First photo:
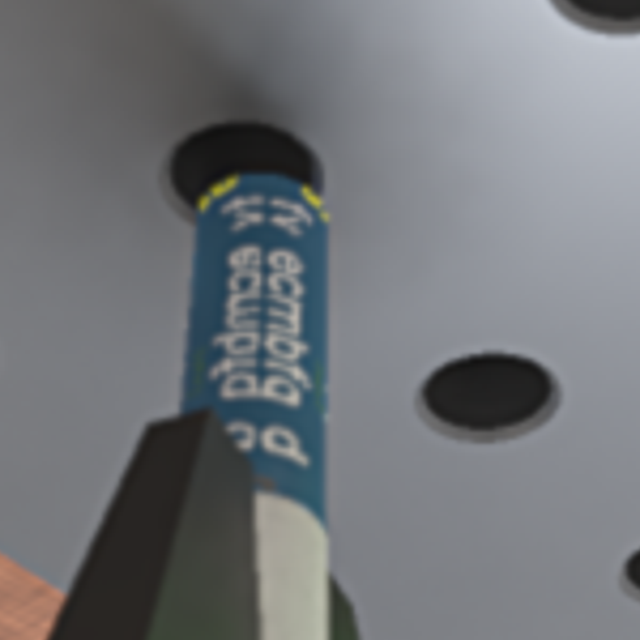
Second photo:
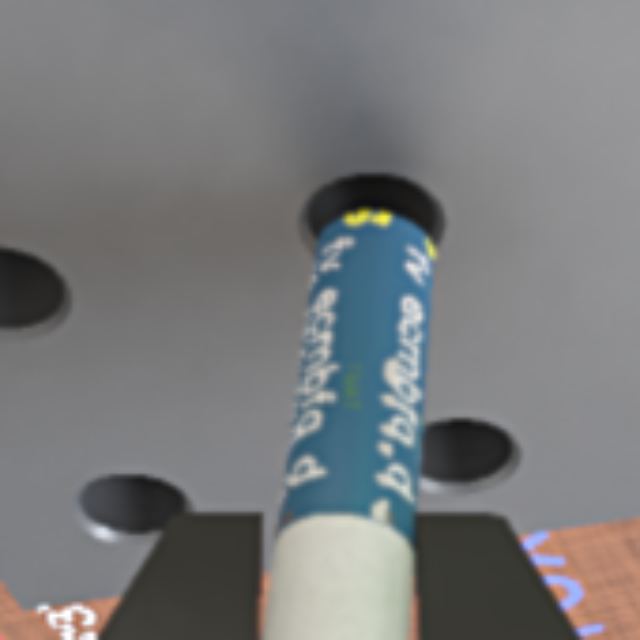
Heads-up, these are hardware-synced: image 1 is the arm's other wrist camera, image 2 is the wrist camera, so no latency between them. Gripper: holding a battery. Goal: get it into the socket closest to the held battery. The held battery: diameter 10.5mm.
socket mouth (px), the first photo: [241, 180]
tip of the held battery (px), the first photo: [262, 220]
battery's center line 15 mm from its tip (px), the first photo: [255, 360]
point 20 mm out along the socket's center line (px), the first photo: [239, 377]
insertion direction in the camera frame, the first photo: [0.00, -0.67, 0.74]
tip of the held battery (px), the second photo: [375, 251]
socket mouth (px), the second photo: [371, 225]
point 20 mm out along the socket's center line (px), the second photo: [375, 398]
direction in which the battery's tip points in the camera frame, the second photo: [0.09, -0.66, 0.74]
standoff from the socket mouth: 4.9 mm
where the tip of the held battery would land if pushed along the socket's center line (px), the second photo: [374, 212]
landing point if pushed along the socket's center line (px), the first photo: [261, 176]
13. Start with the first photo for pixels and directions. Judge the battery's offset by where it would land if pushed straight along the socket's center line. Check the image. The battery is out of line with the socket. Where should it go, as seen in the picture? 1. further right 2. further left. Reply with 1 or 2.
2
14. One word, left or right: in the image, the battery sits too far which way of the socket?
right
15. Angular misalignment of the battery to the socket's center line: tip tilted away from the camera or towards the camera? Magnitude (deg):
4.9° away
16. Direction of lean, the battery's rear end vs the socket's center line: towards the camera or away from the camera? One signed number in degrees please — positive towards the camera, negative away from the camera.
4.9
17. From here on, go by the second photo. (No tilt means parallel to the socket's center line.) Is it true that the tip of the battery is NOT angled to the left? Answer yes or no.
yes
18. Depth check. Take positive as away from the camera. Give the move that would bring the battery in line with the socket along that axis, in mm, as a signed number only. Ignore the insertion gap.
+1.7
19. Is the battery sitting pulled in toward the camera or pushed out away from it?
Pulled in toward the camera, 1.7 mm.
